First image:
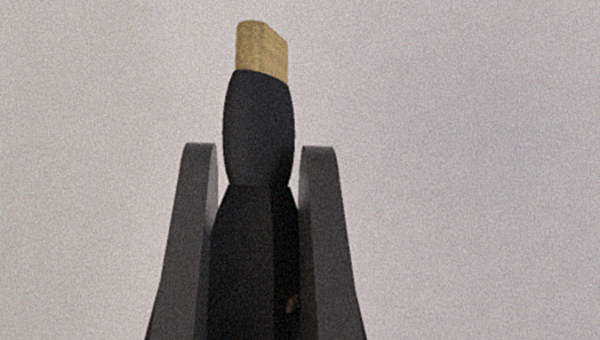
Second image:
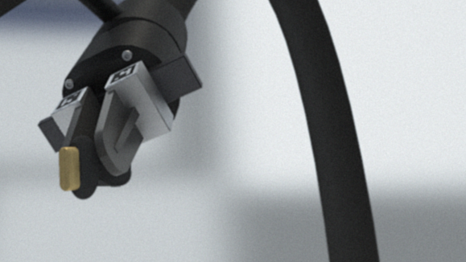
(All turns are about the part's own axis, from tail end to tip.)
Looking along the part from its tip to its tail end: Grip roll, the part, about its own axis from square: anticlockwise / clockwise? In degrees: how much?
19 degrees clockwise
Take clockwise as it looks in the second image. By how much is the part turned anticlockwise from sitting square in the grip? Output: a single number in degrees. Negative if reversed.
-19
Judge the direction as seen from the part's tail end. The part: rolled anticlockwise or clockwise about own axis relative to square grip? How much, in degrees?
19 degrees anticlockwise
